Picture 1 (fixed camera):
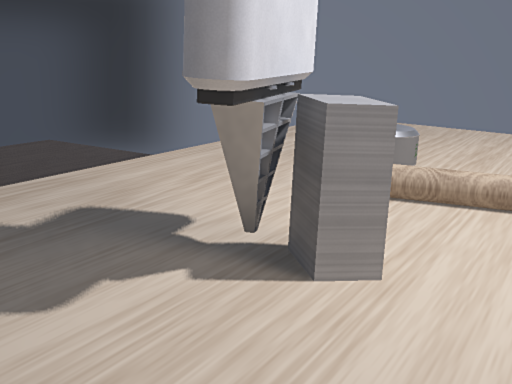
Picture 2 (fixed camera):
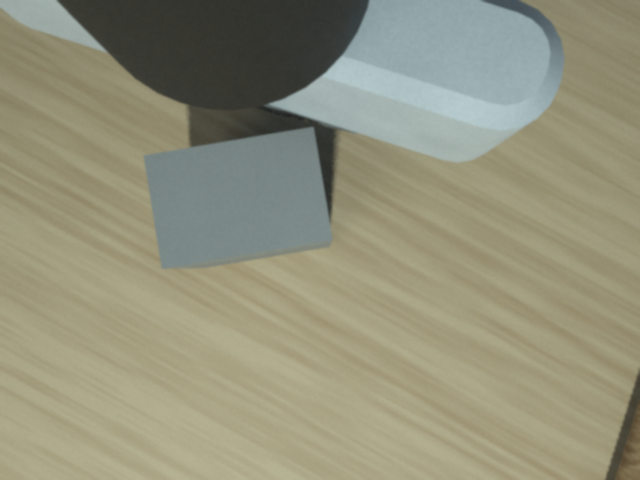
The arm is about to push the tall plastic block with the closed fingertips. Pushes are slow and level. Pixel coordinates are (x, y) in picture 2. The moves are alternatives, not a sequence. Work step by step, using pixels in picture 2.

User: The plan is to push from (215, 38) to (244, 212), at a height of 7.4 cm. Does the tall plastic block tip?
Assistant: Center of mass: (250, 208)
The push is 7.4 cm up, and the edge of the base is 1.6 cm past the center of mass.
Tipping takes table friction over about 0.2, and most tables have more.
Answer: Yes

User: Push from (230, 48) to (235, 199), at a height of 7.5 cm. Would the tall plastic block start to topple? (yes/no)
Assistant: Center of mass: (250, 208)
The push is 7.5 cm up, and the edge of the base is 1.6 cm past the center of mass.
Tipping takes table friction over about 0.2, and most tables have more.
Answer: yes
